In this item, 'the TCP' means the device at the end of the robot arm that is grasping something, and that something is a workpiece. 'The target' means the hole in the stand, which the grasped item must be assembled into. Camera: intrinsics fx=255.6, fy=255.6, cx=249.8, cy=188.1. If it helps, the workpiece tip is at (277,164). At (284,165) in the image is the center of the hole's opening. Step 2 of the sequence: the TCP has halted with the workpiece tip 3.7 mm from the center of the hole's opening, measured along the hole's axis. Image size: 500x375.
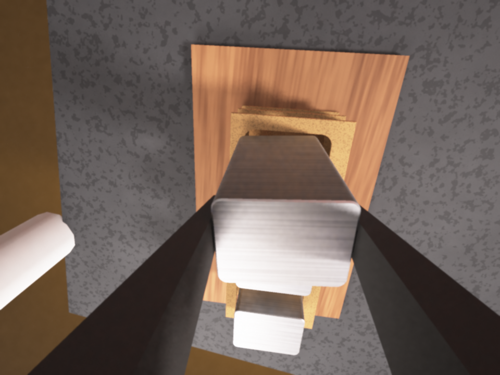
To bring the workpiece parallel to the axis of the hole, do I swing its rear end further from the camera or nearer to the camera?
Nearer
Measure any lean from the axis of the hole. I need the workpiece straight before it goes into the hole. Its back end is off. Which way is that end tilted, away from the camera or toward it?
Away from the camera.
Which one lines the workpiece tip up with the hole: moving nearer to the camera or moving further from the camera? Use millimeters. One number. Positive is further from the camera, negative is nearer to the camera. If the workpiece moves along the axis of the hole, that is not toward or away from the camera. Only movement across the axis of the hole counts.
2.1
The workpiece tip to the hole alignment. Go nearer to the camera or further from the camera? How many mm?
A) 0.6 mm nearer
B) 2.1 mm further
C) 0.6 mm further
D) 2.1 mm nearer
B
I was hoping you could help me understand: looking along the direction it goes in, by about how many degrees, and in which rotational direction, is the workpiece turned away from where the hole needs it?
4° counterclockwise
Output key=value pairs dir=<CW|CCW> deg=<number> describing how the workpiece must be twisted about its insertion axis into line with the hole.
dir=CW deg=4
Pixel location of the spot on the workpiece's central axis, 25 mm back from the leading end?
(278,178)
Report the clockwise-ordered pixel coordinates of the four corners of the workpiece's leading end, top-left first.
(239,136), (317,136), (312,189), (241,188)
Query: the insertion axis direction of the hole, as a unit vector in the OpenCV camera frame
[0.11, -0.39, 0.92]
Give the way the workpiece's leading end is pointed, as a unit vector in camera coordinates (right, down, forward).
[0.07, -0.44, 0.90]
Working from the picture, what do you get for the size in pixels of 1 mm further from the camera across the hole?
1.4
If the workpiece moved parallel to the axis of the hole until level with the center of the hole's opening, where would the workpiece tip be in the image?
(277,162)
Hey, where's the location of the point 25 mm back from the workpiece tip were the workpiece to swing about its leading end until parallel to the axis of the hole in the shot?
(276,176)
